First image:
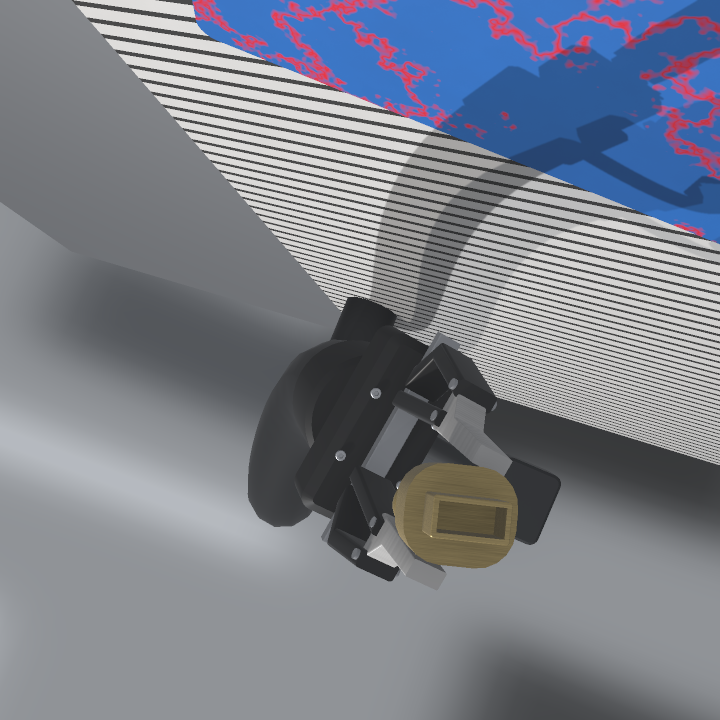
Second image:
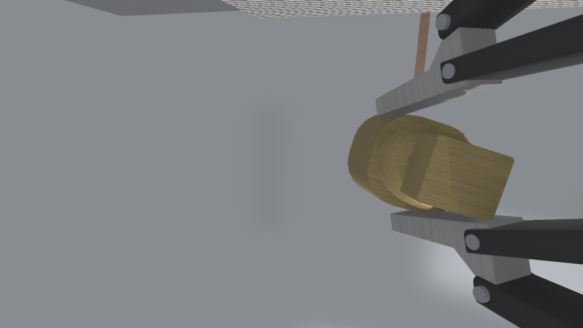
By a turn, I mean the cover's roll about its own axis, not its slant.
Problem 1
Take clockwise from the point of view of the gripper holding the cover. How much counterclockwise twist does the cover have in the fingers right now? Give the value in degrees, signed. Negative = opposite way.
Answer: -22
